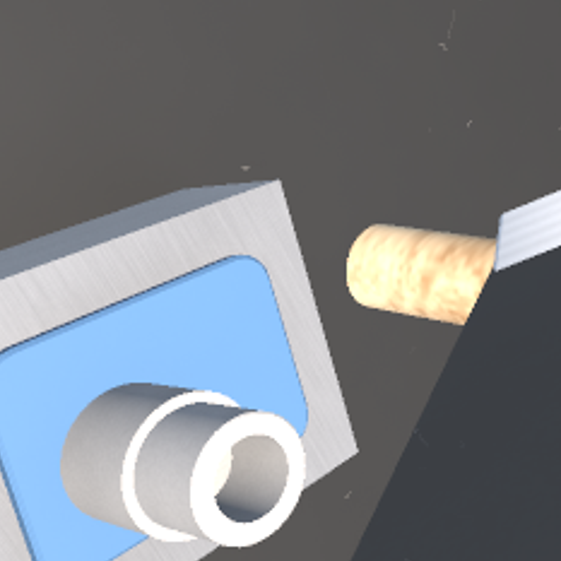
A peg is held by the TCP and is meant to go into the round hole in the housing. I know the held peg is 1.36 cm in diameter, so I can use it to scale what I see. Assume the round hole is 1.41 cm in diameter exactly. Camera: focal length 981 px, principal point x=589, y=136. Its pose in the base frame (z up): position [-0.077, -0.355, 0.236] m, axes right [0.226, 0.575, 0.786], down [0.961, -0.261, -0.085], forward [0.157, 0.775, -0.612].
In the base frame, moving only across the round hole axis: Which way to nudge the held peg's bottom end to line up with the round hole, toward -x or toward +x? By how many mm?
+x, 30.1 mm

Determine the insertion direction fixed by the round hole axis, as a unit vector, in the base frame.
[0.00, 0.00, -1.00]

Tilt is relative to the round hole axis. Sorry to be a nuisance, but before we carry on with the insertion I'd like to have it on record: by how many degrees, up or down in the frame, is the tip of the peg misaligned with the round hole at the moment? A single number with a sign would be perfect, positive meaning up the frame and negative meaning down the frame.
+6°

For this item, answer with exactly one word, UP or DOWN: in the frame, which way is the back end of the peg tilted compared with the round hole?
DOWN

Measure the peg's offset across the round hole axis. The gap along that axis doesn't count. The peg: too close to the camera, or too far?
Too far

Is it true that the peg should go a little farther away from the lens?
No

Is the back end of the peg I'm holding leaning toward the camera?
No.

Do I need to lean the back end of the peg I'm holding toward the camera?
Yes.

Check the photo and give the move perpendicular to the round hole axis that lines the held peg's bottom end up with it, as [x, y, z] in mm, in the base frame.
[30.1, -19.9, 0.0]

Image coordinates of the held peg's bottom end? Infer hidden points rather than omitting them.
x=371, y=264

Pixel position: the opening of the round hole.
x=252, y=478

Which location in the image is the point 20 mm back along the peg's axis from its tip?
x=465, y=279

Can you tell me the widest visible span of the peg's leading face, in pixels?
66 px

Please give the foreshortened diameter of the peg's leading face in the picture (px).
46 px

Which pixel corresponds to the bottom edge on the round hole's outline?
x=244, y=523

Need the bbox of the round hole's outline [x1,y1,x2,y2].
[213, 434, 288, 522]

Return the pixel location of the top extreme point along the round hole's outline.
x=260, y=434

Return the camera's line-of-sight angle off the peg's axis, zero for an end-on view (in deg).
46°

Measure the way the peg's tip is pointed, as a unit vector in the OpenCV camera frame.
[-0.84, -0.05, 0.53]

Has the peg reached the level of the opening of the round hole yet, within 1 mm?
no

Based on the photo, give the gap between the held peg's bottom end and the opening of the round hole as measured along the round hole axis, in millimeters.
19.7 mm

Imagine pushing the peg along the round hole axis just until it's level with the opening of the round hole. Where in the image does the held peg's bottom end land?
x=299, y=264

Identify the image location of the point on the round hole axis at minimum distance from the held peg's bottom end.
x=325, y=494
